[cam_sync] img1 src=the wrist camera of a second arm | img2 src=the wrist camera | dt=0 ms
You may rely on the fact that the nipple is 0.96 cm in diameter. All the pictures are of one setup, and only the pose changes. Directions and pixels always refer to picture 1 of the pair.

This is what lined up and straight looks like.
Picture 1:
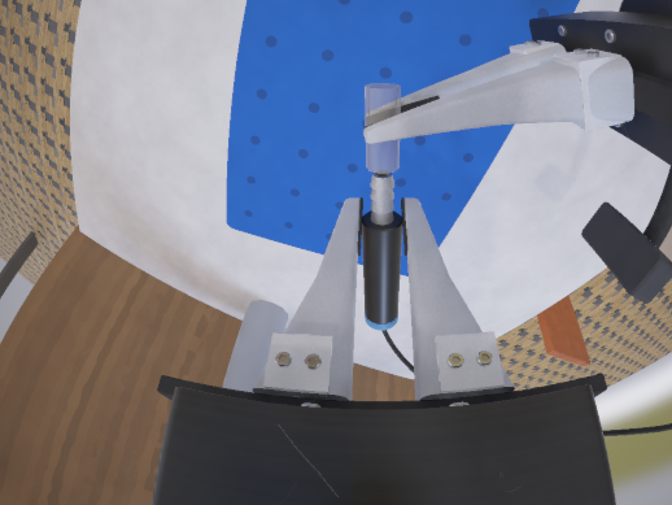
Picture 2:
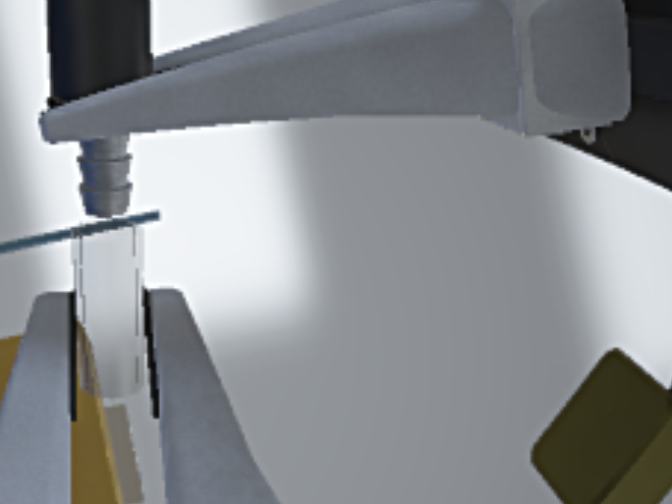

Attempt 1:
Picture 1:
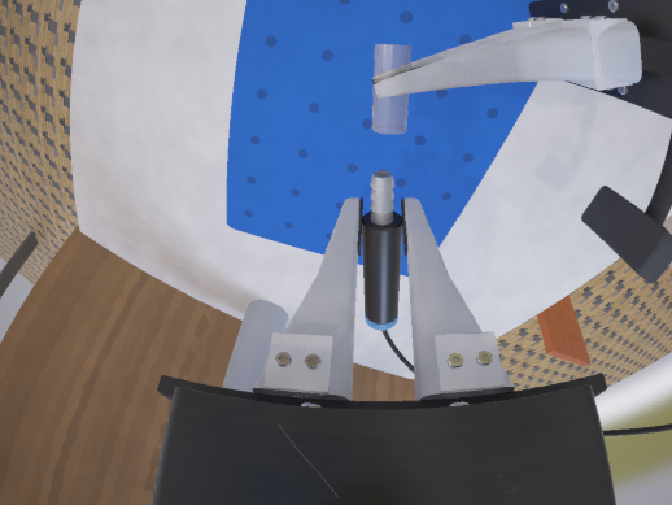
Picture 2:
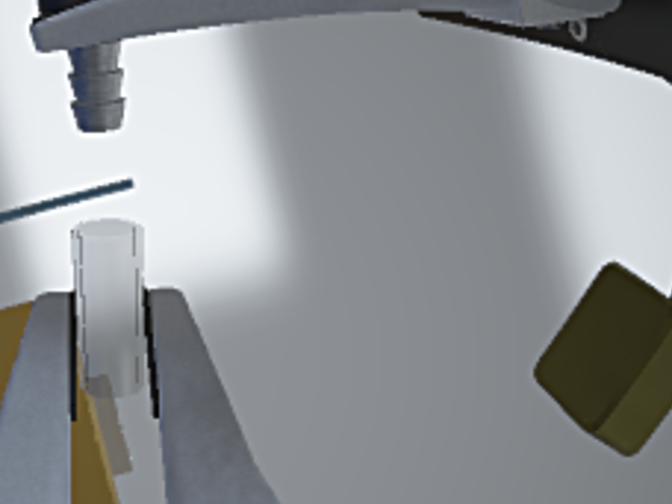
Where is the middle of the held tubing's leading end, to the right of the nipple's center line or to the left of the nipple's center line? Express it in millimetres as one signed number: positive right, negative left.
2
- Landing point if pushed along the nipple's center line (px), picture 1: [388, 173]
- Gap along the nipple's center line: 18 mm

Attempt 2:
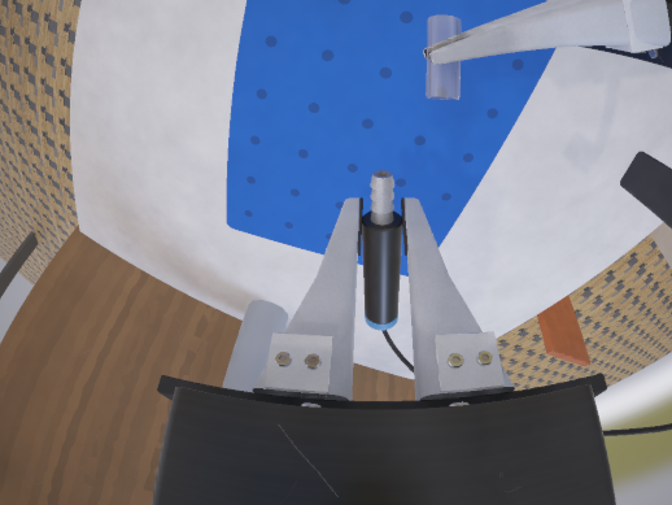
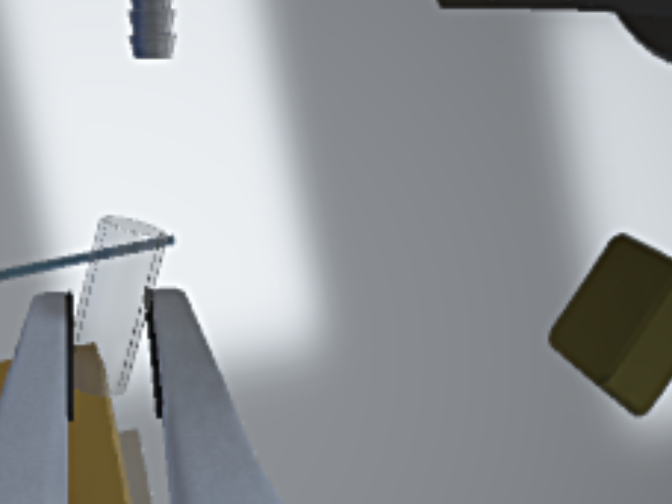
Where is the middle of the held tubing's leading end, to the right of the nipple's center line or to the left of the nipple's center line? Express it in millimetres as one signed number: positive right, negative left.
21
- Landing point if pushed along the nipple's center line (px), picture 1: [437, 168]
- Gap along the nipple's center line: 29 mm

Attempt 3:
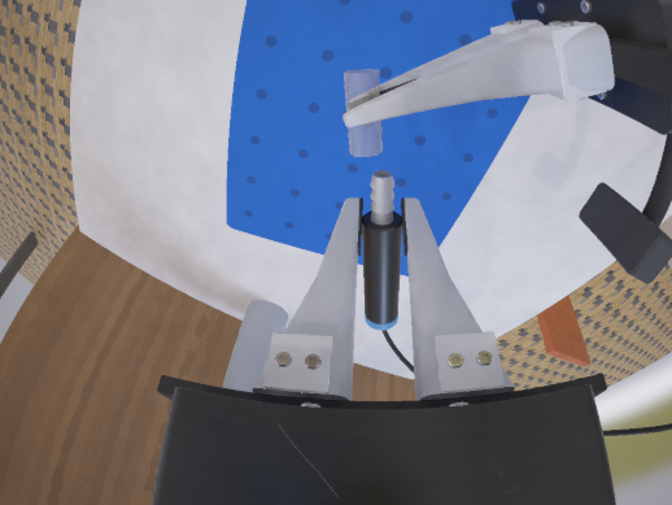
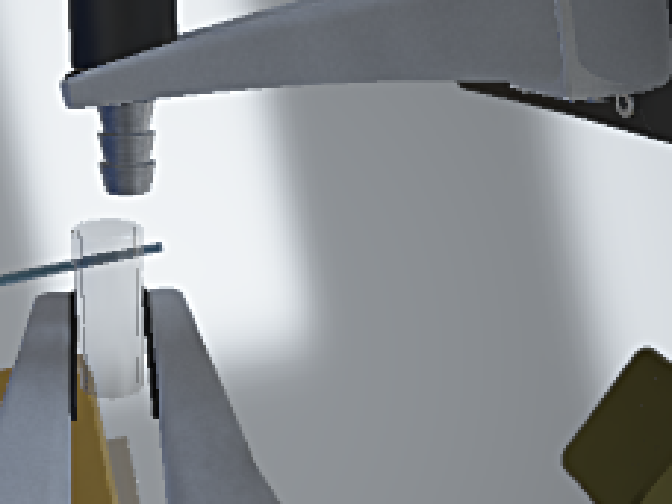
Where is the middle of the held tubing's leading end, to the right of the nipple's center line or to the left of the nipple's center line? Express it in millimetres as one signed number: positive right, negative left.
-6
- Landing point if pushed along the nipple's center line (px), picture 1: [366, 170]
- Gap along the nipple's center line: 8 mm

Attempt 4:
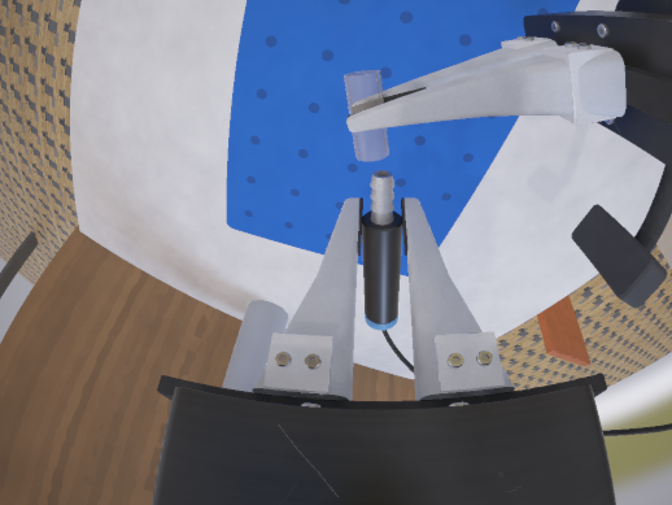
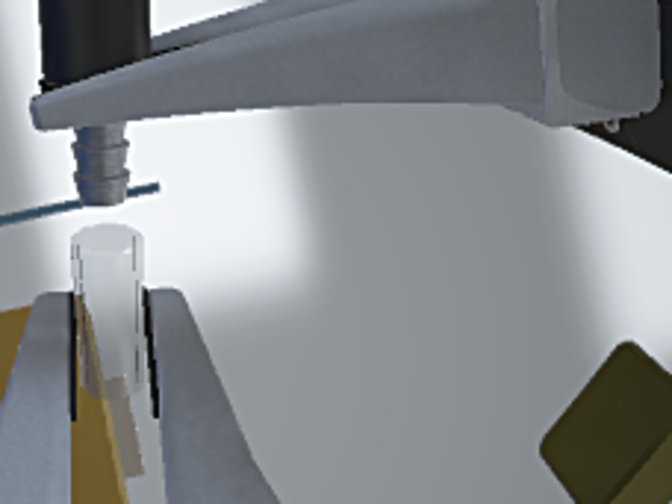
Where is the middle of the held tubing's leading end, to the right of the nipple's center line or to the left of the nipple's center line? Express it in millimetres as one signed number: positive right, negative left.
-4
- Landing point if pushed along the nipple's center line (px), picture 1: [372, 174]
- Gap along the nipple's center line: 8 mm
